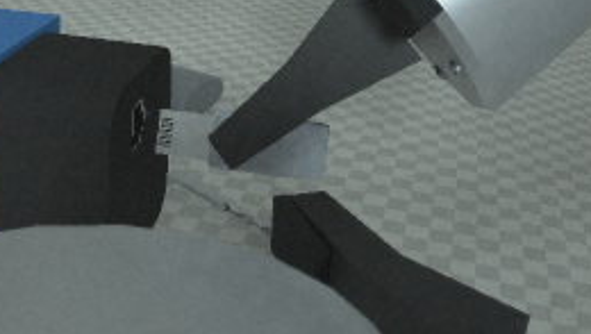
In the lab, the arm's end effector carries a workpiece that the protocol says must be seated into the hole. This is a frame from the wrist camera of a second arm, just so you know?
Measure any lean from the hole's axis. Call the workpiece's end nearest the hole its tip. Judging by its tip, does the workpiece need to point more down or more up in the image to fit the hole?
up

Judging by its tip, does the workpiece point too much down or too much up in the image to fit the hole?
down
